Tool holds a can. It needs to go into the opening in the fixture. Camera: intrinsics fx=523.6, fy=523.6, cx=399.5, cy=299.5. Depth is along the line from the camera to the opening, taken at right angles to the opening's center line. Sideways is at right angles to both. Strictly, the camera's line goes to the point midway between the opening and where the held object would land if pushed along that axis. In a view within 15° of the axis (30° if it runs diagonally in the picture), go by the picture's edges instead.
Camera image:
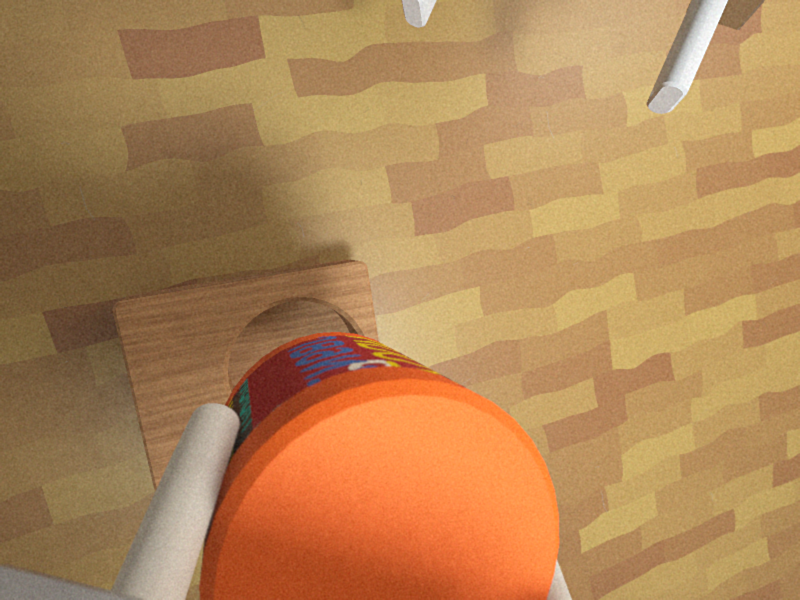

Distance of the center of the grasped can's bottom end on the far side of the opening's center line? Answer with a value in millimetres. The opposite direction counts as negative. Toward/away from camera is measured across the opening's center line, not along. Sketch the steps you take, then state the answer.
Leading end at (330, 438), opening at (300, 369)
Gap along the axis ≈ 89.6 mm
Pushed straight in, it lands at (289, 365)
Its miss has a component of 9.5 px toward the camera
Scale that way ≈ 2.24 px/mm
Offset = 9.5 / 2.24 = 4.2 mm
Answer: -4.2
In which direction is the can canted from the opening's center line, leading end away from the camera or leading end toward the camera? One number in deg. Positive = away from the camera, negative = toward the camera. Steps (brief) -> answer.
If it were straight, the can would be seen about 23° from end-on
It's seen about 21° from end-on
Its tail end leans 23 - 21 = 2° toward the camera, so its leading end points away from the camera
Answer: 2
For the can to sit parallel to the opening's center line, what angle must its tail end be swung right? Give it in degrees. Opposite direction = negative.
0
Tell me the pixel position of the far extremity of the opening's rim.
(332, 425)
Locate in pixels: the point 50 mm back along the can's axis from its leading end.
(379, 528)
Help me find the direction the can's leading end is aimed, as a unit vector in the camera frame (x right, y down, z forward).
[-0.30, -0.06, 0.95]
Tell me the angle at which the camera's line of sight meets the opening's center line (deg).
16 degrees
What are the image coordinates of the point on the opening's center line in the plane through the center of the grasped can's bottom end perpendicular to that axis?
(346, 445)
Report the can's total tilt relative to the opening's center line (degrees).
3 degrees
